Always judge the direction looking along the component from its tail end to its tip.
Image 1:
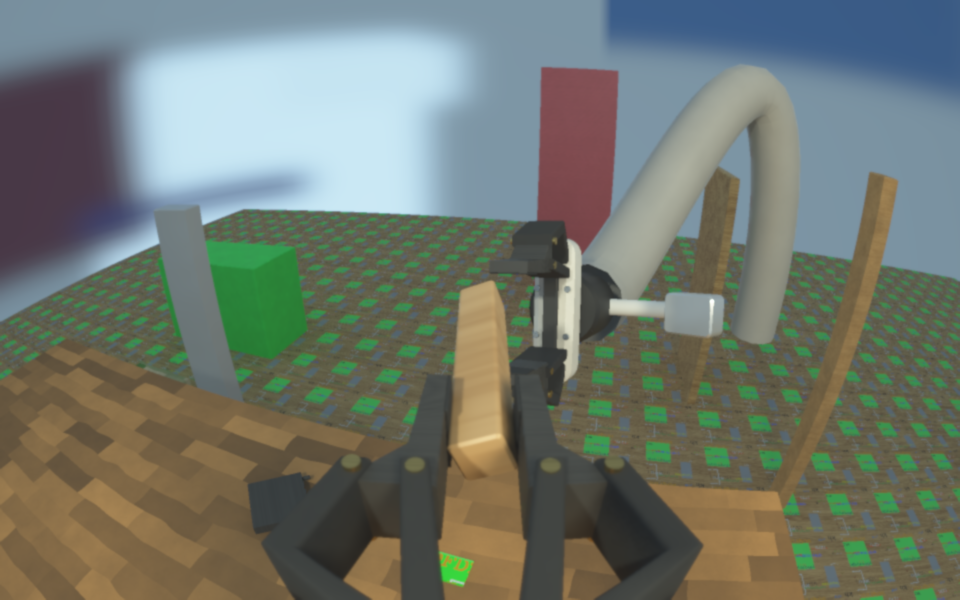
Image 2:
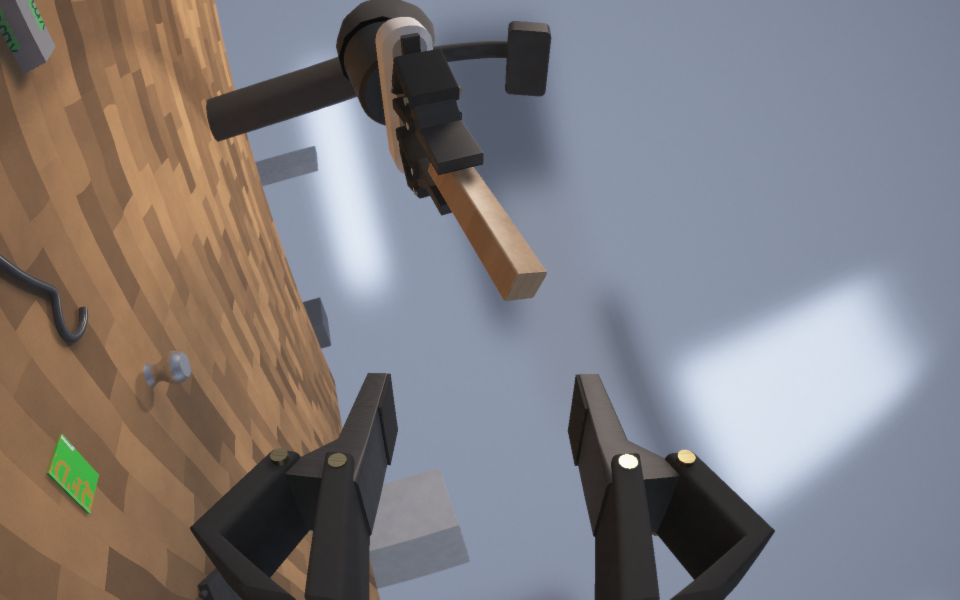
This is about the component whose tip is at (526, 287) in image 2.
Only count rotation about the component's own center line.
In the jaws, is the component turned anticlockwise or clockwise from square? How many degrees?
Anticlockwise, 20.0°
